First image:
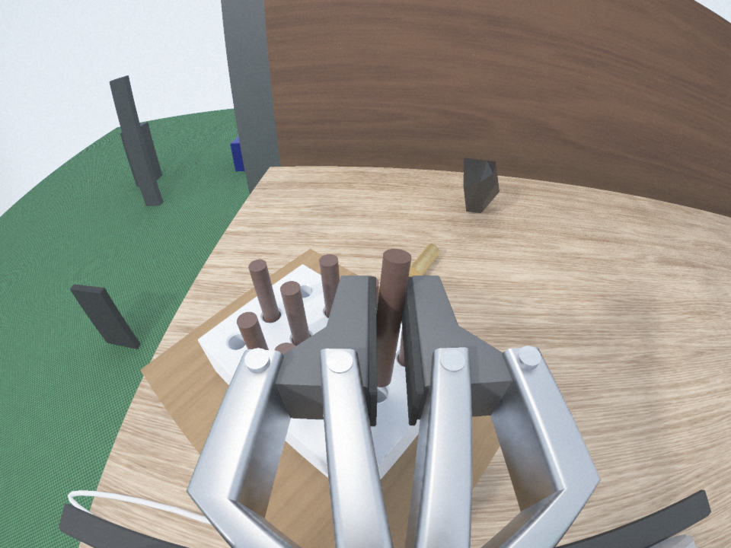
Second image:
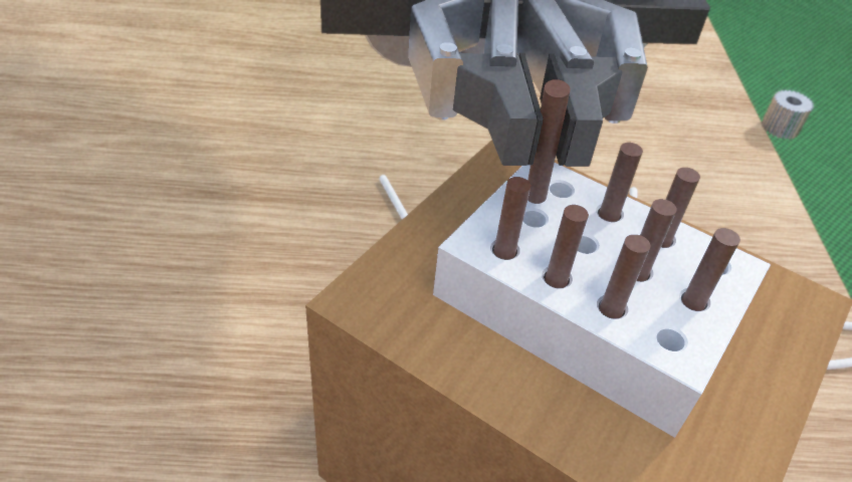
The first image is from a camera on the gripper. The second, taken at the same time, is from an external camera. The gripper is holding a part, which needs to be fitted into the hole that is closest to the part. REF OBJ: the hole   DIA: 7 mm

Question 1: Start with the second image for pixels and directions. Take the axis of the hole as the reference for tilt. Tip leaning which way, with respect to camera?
Away from the camera.
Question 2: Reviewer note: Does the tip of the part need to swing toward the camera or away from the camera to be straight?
The tip needs to swing 9° toward the camera.
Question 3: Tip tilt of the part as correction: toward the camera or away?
As correction, the tip should be tilted 9° toward the camera.
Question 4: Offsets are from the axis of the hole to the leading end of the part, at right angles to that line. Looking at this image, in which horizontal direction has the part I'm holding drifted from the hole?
To the left.
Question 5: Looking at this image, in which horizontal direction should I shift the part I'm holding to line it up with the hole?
To the right.
